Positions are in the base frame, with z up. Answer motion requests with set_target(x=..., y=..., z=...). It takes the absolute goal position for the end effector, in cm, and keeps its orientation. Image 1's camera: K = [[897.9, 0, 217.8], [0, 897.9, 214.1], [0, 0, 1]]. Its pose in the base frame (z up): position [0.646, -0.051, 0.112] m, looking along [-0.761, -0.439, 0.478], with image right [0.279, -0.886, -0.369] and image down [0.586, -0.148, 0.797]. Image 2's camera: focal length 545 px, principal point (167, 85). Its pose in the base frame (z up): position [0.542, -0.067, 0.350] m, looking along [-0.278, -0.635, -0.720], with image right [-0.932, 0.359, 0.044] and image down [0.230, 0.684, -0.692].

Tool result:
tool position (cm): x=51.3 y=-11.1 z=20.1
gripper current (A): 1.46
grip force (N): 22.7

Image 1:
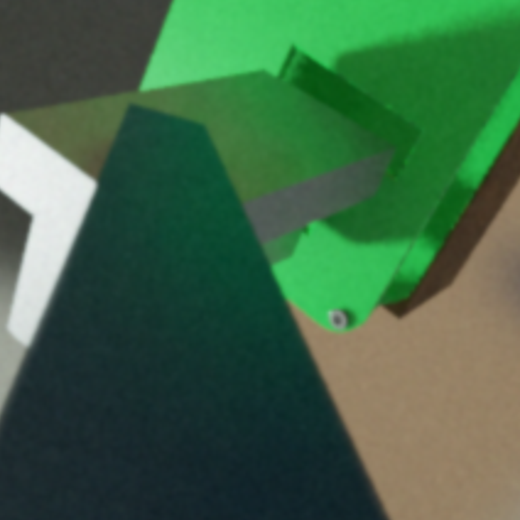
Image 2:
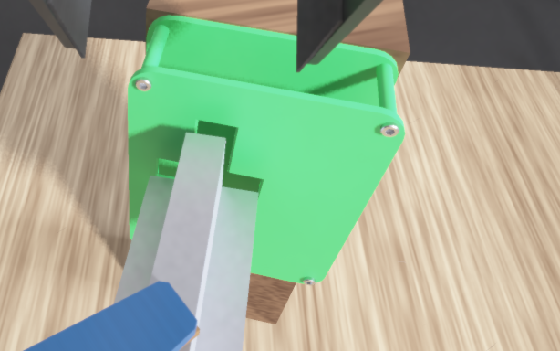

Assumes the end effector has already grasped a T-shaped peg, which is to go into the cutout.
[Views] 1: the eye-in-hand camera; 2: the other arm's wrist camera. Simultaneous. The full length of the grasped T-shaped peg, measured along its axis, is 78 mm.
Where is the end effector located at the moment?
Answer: x=51.3 y=-11.1 z=20.1
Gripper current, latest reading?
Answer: 1.46 A
